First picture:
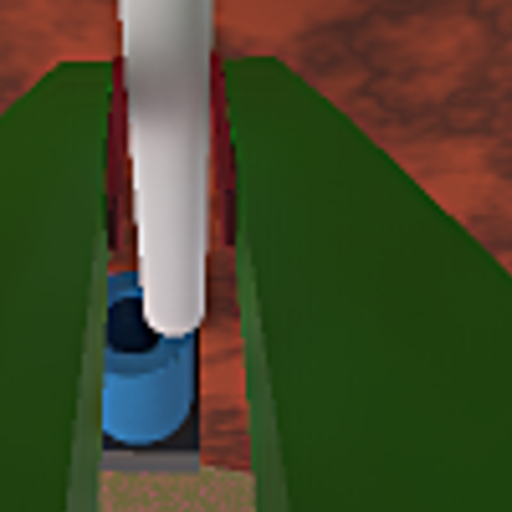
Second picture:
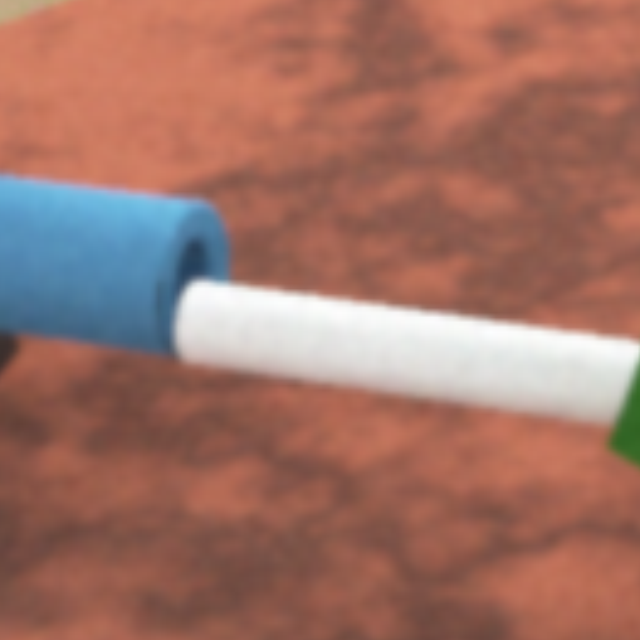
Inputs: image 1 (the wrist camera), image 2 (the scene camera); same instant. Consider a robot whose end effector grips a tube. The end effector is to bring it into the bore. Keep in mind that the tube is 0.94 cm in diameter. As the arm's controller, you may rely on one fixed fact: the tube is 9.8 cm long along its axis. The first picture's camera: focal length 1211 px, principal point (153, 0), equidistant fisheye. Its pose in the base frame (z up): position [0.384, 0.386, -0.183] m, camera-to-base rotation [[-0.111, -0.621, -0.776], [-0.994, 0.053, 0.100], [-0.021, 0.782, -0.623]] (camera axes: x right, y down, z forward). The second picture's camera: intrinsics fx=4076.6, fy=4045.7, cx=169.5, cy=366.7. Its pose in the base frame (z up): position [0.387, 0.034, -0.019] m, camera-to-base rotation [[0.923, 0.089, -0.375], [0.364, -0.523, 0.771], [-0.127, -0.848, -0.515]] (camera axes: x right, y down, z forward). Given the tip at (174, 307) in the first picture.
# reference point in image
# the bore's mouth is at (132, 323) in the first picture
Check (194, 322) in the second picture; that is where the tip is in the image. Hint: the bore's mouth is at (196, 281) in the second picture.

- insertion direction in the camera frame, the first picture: [0.02, 0.62, 0.78]
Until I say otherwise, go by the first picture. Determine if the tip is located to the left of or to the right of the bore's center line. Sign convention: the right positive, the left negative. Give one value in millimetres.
6.7
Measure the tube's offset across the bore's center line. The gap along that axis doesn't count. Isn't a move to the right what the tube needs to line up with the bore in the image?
No
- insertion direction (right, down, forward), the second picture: [-0.89, -0.13, 0.44]
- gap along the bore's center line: 2.8 mm
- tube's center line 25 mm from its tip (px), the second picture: (390, 351)
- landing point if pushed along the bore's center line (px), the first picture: (174, 314)
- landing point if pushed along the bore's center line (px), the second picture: (173, 319)
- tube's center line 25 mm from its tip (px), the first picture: (172, 233)
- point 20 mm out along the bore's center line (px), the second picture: (350, 302)
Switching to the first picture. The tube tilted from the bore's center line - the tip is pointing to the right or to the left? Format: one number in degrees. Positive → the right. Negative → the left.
0
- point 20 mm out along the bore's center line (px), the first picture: (126, 267)
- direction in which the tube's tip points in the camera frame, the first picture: [0.02, 0.62, 0.78]
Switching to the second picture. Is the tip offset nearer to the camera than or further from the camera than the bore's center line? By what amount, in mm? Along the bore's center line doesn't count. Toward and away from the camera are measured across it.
4.6 mm nearer
